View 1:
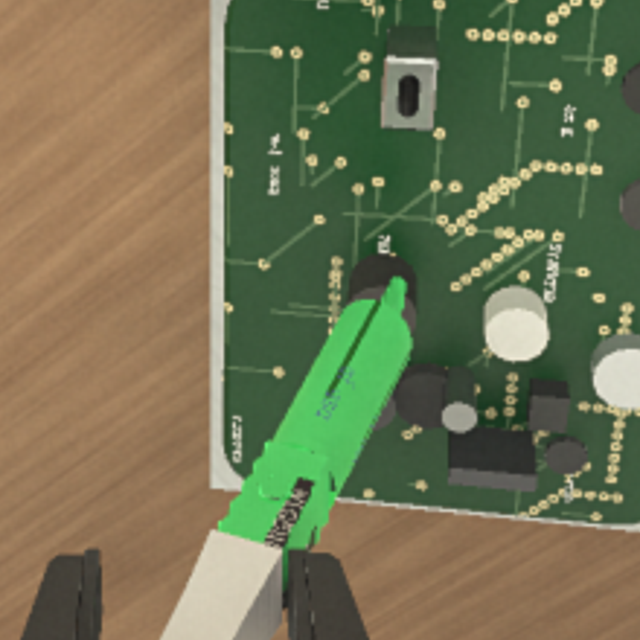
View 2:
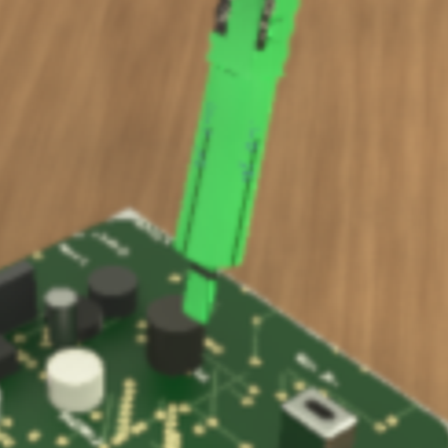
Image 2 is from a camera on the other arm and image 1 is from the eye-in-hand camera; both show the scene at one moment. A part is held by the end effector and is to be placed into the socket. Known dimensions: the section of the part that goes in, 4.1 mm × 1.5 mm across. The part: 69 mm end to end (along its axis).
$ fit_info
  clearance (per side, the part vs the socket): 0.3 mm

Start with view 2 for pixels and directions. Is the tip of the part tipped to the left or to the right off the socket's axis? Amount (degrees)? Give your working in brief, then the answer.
Tip at [195, 315]
30 mm back along its center line: [242, 80]
If it were straight, that would be at [202, 98]
The difference has a component of 36.2 px to the right
At about 8.97 px/mm, that's 36.2 / 8.97 = 4.0 mm
Its back end leans asin(4.0 / 30) = 8° that way, so its tip points to the left
So: 8 deg left
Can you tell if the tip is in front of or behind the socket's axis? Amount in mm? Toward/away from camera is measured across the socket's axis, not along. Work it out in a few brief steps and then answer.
View 2: tip at [195, 315], socket at [319, 410]
View 1: tip at [398, 293], socket at [408, 96]
Let g be the gap along the axis, d the offset away from view 2's camera, and s the offset to the right in view 2
s ≈ -15.9 mm
In view 2 it looks 10.1 mm out along the axis: 0.75 g + 0.65 d + 0.04 s = 10.1
In view 1 it looks 0.2 mm across the axis (right is positive): -0.72 d - 0.69 s = 0.2
Solving: g = 1.3 mm, d = 15.0 mm
So: 15.0 mm behind
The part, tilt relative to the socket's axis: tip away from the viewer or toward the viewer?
Toward
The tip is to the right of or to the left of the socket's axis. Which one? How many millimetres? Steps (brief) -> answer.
Tip at [195, 315], socket at [319, 410]
Gap along the axis ≈ 1.3 mm
Pushed straight in, it lands at [195, 323]
Its miss has a component of 130.4 px to the left
Scale that way ≈ 8.23 px/mm
Offset = 130.4 / 8.23 = 15.8 mm
So: 15.8 mm left
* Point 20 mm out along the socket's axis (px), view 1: [403, 186]
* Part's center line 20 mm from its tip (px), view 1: [338, 404]
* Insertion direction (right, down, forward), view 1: [0.16, -0.42, 0.89]
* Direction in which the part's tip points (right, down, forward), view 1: [0.39, -0.43, 0.81]
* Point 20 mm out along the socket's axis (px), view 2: [336, 271]
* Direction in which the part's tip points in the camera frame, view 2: [-0.18, 0.81, 0.56]
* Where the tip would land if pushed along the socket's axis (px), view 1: [398, 286]
